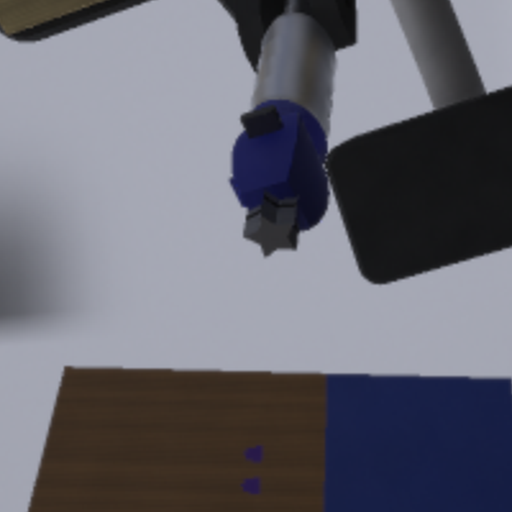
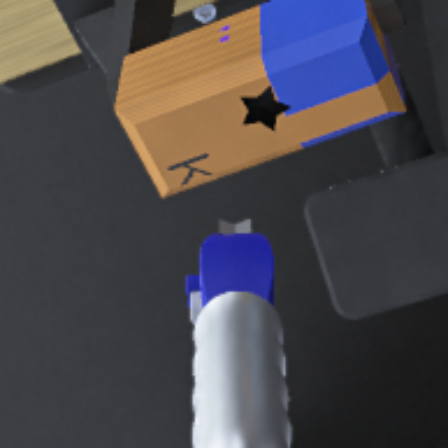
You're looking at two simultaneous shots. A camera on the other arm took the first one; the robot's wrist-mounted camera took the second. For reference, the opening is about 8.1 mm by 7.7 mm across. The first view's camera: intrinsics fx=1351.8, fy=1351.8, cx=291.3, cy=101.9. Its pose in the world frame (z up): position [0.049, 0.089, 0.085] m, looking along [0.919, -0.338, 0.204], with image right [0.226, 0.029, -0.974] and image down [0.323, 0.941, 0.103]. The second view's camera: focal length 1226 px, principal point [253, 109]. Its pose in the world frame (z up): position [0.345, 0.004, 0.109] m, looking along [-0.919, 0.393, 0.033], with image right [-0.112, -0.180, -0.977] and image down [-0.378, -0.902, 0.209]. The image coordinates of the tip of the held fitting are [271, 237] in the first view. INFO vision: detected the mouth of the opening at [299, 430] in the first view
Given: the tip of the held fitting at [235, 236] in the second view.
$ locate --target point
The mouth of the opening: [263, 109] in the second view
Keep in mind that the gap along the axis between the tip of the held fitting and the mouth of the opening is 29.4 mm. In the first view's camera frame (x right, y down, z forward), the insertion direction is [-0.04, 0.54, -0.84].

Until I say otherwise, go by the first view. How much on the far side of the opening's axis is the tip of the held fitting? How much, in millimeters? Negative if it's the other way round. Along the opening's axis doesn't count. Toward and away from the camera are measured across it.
0.3

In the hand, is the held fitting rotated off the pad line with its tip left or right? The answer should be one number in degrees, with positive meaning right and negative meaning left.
-3

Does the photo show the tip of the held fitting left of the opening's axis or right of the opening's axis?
left

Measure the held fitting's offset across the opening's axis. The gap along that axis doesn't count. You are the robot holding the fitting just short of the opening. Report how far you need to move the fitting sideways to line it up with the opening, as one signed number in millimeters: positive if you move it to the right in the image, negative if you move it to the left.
+4.1 mm

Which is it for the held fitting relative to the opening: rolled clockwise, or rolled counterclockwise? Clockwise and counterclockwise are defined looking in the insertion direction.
clockwise

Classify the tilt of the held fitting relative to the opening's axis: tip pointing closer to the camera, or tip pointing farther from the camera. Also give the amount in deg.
1° closer

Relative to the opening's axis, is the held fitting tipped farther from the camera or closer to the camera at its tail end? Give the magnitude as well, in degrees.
1° farther

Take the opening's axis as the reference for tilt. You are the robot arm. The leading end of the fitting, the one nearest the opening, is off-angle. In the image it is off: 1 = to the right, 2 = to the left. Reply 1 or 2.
2

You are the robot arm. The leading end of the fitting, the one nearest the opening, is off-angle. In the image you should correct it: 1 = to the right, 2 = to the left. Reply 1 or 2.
1

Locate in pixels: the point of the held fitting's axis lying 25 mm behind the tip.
[289, 119]

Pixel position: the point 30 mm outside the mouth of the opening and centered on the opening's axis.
[308, 234]

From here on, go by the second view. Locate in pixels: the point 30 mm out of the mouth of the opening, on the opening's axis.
[265, 229]

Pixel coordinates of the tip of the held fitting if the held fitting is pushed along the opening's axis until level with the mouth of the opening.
[237, 118]

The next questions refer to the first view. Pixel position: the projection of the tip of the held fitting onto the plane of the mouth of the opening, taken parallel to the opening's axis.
[255, 430]
